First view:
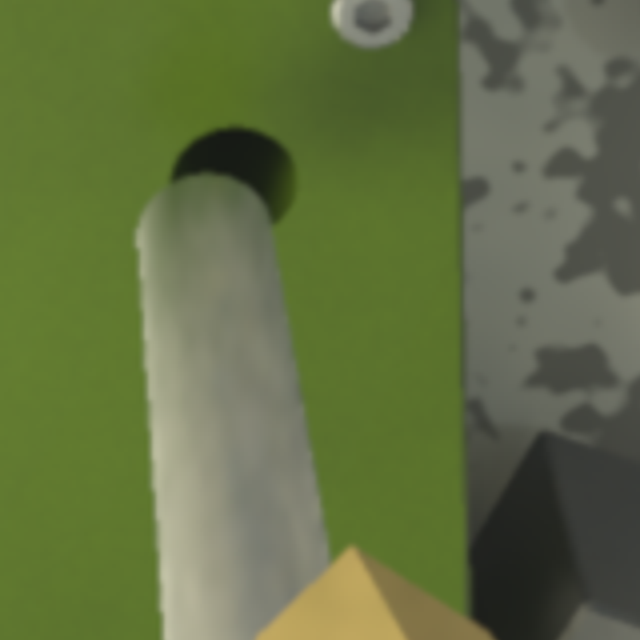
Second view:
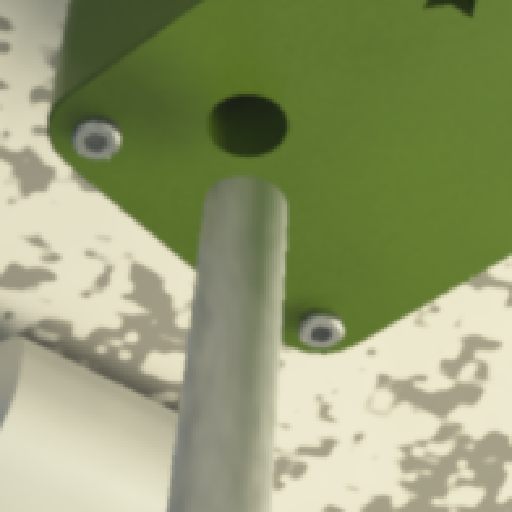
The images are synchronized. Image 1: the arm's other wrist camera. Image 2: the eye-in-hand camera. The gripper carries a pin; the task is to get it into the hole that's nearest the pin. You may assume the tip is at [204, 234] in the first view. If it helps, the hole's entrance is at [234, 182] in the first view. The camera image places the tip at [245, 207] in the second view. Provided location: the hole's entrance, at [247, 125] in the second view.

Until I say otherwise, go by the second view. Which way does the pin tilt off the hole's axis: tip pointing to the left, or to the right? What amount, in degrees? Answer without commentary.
right, 3 degrees
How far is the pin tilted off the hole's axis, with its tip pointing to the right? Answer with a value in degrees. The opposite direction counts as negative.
3
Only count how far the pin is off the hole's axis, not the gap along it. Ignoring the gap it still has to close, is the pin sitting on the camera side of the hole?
No
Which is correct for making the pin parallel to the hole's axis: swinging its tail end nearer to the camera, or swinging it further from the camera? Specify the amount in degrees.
0 degrees
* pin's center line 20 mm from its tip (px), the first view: [229, 433]
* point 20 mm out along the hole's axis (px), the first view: [247, 374]
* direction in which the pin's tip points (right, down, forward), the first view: [-0.05, -0.33, 0.94]
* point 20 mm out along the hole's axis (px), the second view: [246, 276]
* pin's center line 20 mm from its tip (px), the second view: [230, 376]
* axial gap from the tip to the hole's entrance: 8.6 mm
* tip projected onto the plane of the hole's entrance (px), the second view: [246, 146]
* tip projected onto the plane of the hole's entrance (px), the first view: [201, 159]
